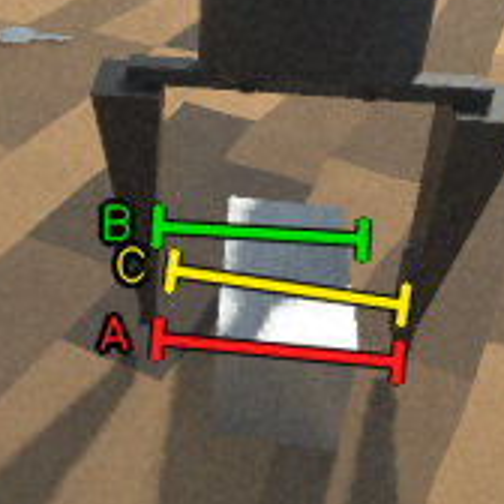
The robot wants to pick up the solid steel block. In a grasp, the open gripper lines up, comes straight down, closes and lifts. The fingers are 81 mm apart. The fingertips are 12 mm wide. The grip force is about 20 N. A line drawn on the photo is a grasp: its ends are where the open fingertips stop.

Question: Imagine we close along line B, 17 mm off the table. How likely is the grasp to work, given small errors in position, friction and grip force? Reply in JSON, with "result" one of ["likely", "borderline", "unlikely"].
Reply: {"result": "unlikely"}
